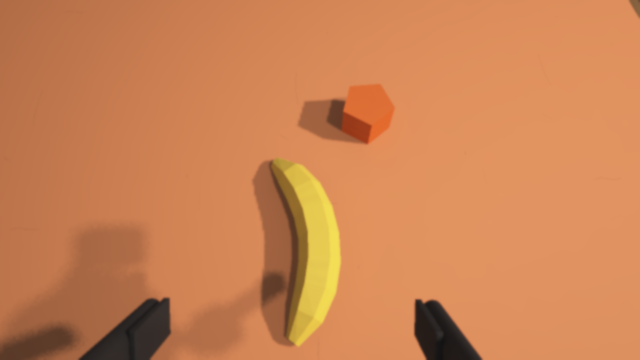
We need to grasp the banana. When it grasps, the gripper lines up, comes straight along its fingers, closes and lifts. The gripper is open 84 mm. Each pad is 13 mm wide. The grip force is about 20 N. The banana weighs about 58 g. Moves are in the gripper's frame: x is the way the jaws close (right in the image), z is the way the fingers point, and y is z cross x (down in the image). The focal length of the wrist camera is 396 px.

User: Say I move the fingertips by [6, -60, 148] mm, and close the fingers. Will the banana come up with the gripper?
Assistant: No
